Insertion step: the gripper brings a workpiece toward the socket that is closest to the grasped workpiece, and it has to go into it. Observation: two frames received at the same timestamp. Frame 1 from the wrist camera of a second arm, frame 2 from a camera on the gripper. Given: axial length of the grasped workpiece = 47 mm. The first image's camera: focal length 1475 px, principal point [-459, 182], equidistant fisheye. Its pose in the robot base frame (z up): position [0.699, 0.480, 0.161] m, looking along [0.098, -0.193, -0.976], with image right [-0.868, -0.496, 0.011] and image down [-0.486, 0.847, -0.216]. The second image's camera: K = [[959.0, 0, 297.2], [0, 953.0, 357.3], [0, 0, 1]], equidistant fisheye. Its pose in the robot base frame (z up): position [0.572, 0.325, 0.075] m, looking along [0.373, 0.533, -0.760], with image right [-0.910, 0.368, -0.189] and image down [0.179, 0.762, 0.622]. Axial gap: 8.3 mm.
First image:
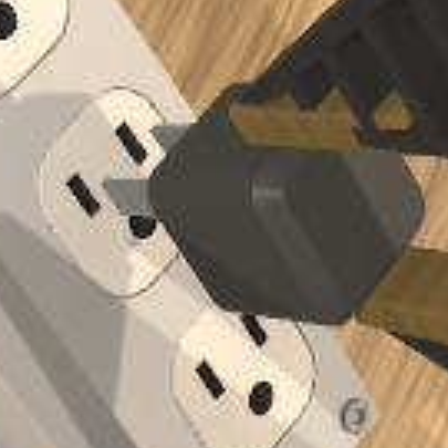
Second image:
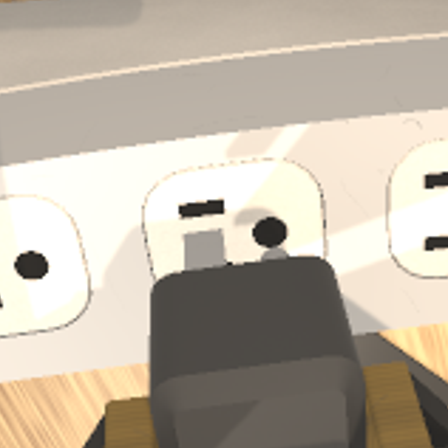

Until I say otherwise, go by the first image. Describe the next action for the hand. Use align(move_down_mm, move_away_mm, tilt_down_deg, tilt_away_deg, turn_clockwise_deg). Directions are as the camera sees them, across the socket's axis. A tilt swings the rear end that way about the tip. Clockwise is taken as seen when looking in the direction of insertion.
align(0.0, 0.0, 0, 0, 0)
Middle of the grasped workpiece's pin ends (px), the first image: [154, 194]
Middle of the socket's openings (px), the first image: [124, 193]
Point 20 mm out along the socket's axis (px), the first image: [198, 196]
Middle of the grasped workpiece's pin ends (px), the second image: [239, 262]
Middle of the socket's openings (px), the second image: [236, 236]
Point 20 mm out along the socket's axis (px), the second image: [244, 302]
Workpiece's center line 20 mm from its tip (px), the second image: [249, 334]
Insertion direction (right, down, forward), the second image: [-0.12, -0.61, 0.78]
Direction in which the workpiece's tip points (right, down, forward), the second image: [-0.12, -0.61, 0.78]
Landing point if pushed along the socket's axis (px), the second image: [236, 237]
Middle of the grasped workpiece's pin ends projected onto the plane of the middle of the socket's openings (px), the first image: [124, 193]
